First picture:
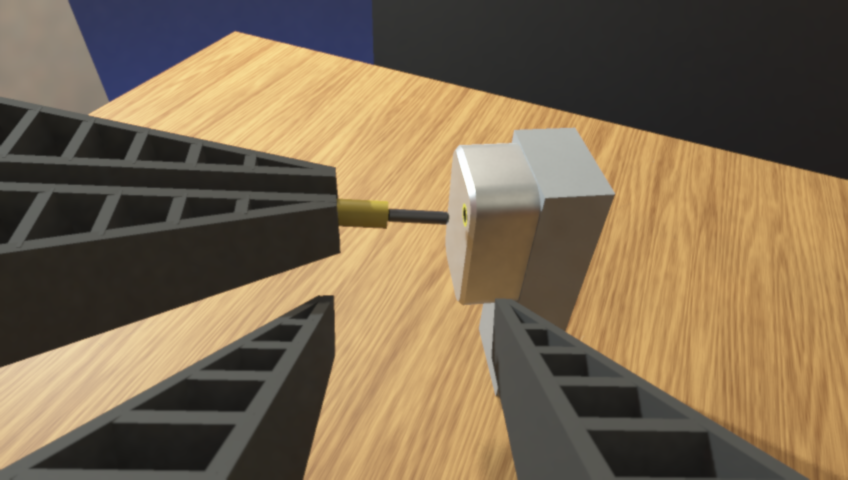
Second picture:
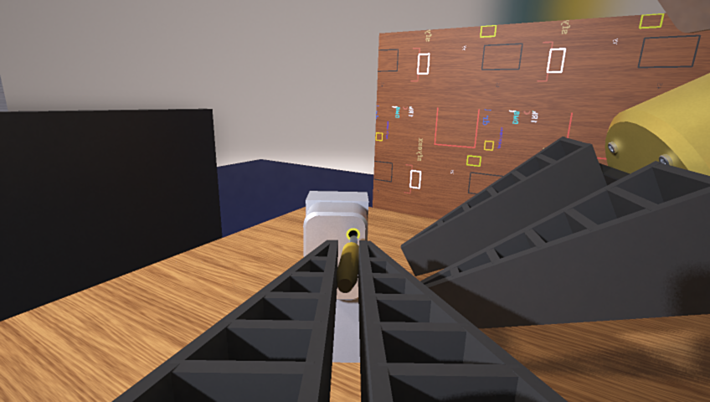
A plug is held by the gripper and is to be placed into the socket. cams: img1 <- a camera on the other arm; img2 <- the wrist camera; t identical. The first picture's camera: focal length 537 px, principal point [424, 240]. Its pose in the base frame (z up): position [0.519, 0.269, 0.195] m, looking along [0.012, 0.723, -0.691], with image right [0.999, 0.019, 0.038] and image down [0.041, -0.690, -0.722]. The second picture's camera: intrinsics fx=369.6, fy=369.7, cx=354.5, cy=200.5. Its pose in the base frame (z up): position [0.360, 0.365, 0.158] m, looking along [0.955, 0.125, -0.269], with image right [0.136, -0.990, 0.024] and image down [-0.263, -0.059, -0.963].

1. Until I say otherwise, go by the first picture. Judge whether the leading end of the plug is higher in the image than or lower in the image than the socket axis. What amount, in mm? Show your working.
Leading end at [448, 218], socket at [464, 215]
Gap along the axis ≈ 4.9 mm
Pushed straight in, it lands at [464, 217]
Its miss has a component of 2.4 px toward the bottom of the picture
Scale that way ≈ 3.4 px/mm
Offset = 2.4 / 3.4 = 0.7 mm
=> 0.7 mm lower

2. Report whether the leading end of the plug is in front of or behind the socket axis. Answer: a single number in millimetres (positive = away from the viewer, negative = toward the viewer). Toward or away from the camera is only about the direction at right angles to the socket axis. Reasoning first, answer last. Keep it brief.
The first picture: leading end at [448, 218], socket at [464, 215]
The second picture: leading end at [353, 239], socket at [353, 234]
Let g be the gap along the axis, d the offset away from the first picture's camera, and s the offset downward in the first picture
s ≈ 0.7 mm
In the first picture it looks 4.9 mm out along the axis: 0.98 g + 0.19 d = 4.9
In the second picture it looks 0.3 mm across the axis (right is positive): -0.77 d + 0.64 s = 0.3
Solving: g = 5.0 mm, d = 0.2 mm
=> 0.2
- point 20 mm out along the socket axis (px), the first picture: [397, 218]
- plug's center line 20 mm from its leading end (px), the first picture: [380, 214]
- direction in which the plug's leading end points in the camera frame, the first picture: [0.99, 0.05, 0.13]
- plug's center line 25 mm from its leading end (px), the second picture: [350, 256]
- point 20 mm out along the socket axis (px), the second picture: [353, 250]
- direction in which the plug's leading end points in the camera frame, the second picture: [0.05, -0.18, 0.98]
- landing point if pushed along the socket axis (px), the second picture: [353, 235]

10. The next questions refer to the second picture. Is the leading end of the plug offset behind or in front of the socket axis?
behind

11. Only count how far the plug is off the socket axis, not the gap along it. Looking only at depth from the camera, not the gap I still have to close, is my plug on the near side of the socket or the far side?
It's on the far side.

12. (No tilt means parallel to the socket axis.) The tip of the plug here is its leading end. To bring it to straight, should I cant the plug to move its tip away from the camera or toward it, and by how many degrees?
Tip toward the camera, 5°

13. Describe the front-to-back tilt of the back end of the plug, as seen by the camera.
Leaning toward the camera
